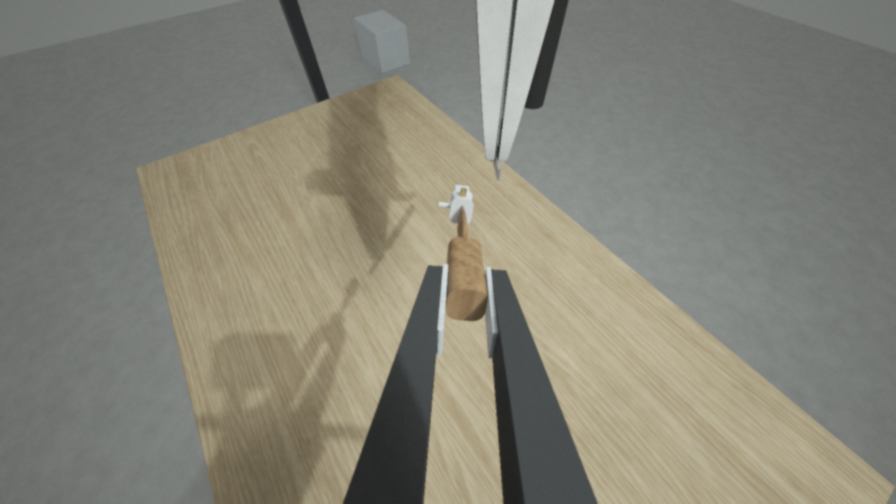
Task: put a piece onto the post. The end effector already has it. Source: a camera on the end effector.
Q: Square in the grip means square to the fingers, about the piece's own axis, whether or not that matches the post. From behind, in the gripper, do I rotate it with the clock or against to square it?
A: against

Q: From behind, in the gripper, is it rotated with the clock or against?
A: with

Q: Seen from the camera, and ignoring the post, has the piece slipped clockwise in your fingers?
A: Yes

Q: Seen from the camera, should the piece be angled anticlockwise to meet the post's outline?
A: Yes

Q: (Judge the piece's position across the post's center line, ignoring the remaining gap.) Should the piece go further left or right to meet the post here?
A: right

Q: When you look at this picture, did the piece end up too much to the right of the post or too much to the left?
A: left

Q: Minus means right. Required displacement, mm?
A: -19 mm

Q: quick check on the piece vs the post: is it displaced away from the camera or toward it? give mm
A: away from the camera, 9 mm

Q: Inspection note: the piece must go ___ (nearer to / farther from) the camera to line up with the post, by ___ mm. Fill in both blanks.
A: Nearer to, 9 mm

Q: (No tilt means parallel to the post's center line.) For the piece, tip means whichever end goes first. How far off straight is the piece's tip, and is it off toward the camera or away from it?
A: 5.9°, toward the camera

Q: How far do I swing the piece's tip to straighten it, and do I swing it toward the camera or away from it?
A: 5.9°, away from the camera

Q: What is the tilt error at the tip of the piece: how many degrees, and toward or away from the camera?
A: 5.9° toward the camera

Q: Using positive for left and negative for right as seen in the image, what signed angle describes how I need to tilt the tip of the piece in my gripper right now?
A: -3.2°

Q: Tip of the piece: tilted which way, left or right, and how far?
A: 3.2° to the left
